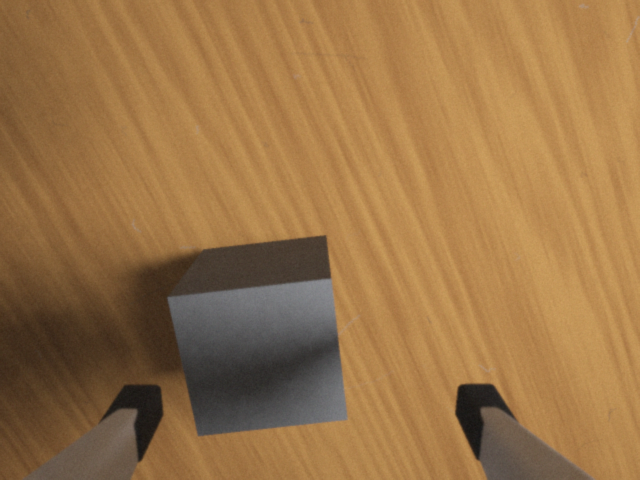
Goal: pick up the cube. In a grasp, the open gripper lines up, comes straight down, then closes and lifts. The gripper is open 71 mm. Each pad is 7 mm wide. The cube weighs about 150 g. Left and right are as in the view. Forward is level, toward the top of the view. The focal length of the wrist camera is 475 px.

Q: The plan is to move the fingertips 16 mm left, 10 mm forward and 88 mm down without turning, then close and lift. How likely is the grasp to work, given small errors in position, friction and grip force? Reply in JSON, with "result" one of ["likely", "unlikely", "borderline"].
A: {"result": "likely"}
